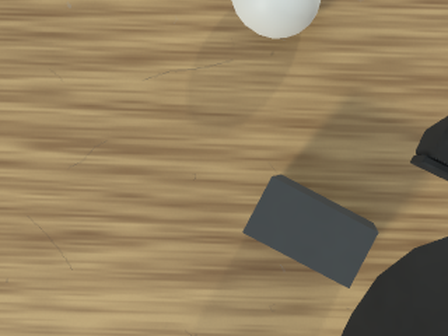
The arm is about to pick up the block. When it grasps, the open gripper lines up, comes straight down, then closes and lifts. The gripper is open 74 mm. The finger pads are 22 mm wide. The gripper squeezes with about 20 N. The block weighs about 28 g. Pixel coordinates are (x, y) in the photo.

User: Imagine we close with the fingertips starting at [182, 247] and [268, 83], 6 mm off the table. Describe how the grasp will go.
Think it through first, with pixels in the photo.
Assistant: Way in: clear.
Between the pads: nothing. They close 10 mm to the side of it.
Answer: The fingers miss it, and close on air.
